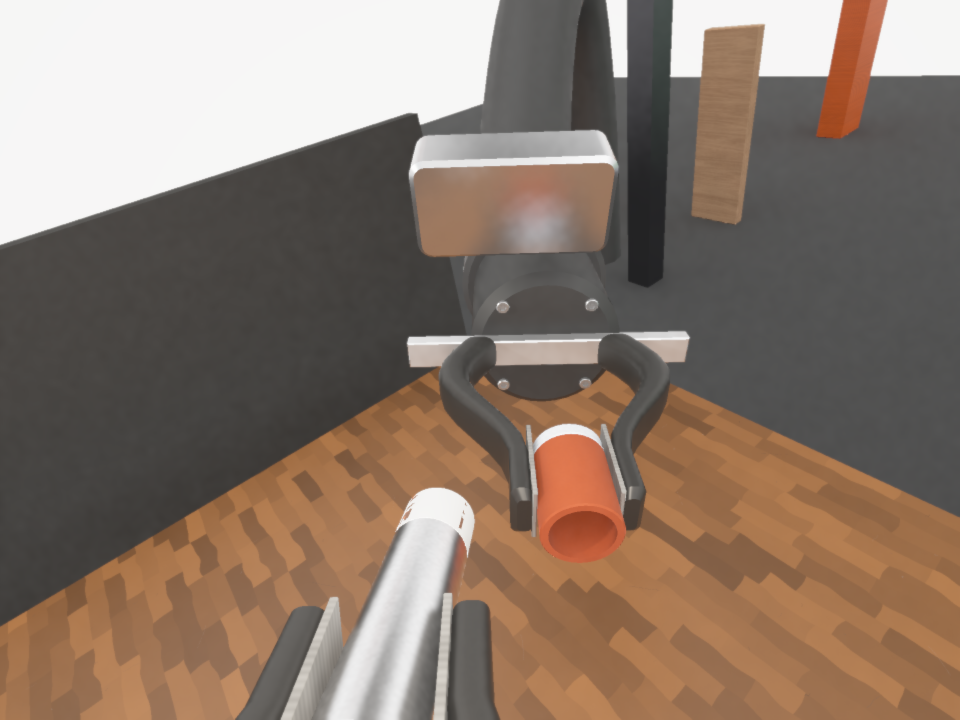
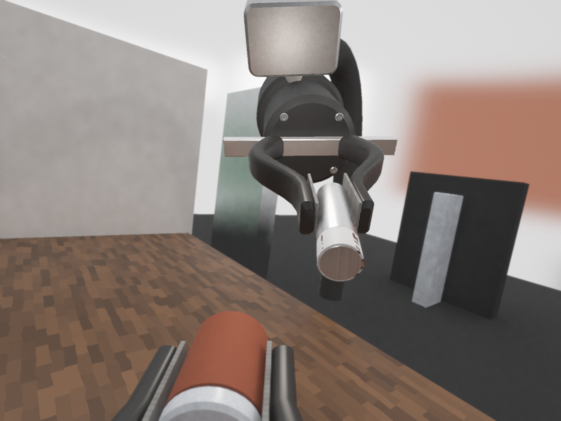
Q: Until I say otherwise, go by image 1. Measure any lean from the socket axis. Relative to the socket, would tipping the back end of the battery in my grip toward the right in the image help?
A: Yes
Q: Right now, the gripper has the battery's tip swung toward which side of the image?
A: Right
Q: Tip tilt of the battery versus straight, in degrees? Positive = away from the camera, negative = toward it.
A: +13.9°
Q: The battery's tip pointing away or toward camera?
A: away
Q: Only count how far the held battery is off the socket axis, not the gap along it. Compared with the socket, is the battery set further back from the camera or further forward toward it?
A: Further forward
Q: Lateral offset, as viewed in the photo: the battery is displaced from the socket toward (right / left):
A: Left
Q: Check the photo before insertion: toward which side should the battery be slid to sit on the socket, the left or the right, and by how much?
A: The right, 31.3 mm
